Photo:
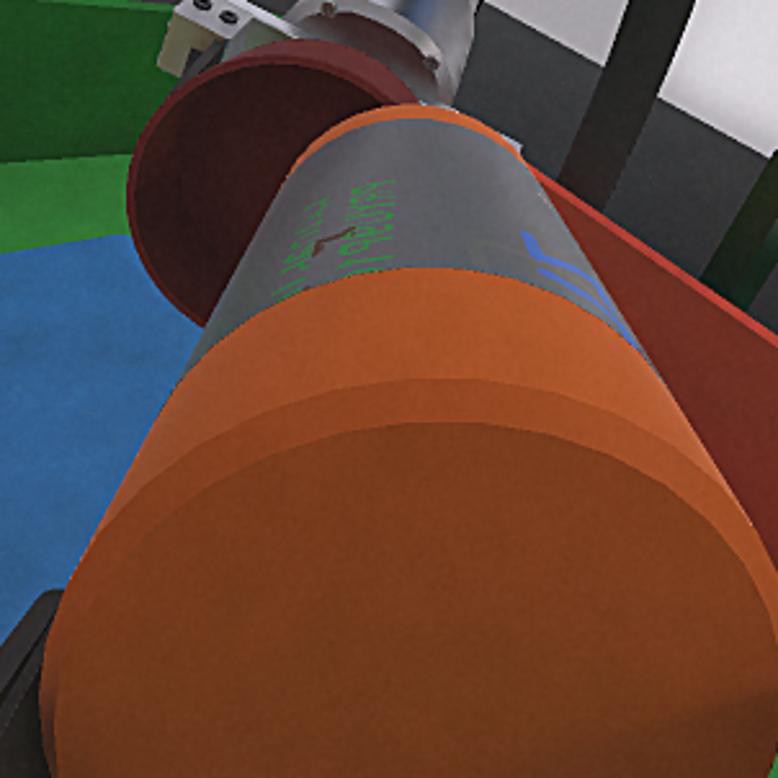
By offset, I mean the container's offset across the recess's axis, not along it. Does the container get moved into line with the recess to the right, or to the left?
left

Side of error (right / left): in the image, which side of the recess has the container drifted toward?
Right

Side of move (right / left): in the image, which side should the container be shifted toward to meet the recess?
Left

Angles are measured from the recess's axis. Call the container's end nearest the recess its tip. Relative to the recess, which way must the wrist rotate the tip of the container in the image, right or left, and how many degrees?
Right, 2 degrees
